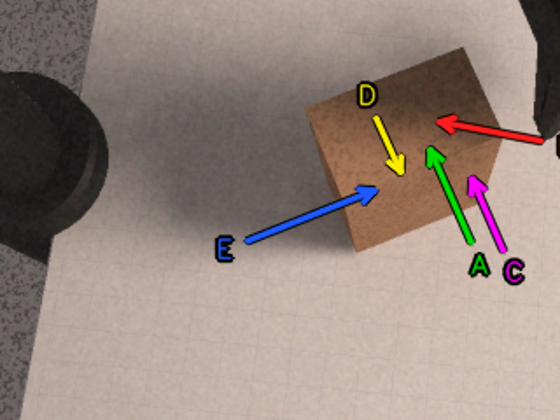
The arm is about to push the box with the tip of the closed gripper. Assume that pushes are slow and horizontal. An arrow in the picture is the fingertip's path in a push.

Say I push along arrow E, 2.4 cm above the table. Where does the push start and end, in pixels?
From (247, 240) to (374, 190)

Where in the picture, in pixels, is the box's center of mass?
(404, 161)

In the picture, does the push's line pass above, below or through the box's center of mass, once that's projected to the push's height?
Through it

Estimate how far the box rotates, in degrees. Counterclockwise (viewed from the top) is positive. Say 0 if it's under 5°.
0
